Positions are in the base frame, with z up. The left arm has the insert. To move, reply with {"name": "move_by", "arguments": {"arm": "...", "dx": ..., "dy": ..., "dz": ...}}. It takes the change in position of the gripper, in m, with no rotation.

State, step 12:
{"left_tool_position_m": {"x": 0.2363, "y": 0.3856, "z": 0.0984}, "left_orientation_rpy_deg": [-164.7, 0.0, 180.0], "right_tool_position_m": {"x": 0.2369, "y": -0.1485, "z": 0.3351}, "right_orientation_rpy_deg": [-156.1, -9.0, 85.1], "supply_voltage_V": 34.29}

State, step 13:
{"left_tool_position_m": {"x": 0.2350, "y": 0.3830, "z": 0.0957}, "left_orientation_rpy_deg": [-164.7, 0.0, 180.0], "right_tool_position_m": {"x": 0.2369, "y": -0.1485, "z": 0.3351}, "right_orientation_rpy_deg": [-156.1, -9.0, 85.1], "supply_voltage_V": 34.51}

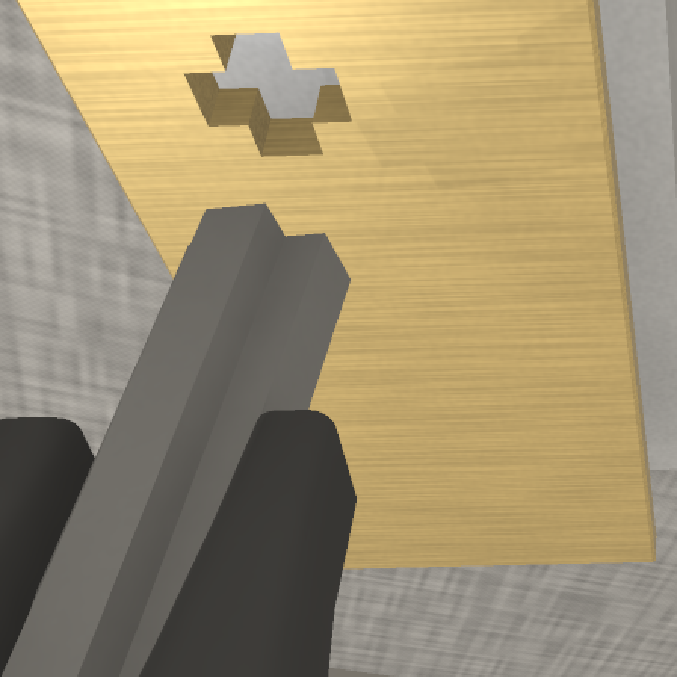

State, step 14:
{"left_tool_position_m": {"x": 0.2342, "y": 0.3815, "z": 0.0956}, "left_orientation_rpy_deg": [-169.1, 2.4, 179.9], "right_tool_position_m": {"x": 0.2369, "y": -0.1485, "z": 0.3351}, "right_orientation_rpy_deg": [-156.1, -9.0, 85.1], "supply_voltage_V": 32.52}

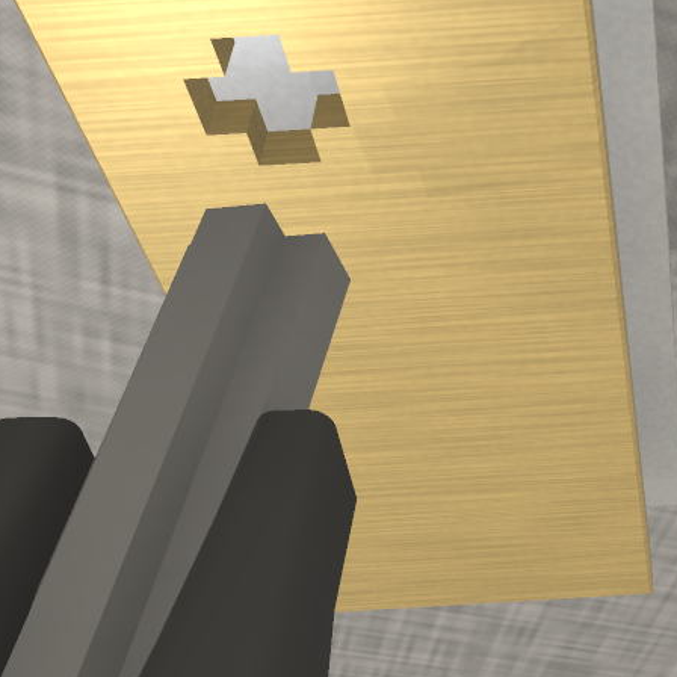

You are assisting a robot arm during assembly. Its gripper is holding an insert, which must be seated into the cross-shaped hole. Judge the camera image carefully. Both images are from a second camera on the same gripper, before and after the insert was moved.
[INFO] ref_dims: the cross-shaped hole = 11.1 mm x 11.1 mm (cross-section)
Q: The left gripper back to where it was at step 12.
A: {"name": "move_by", "arguments": {"arm": "left", "dx": 0.0021, "dy": 0.0041, "dz": 0.0028}}
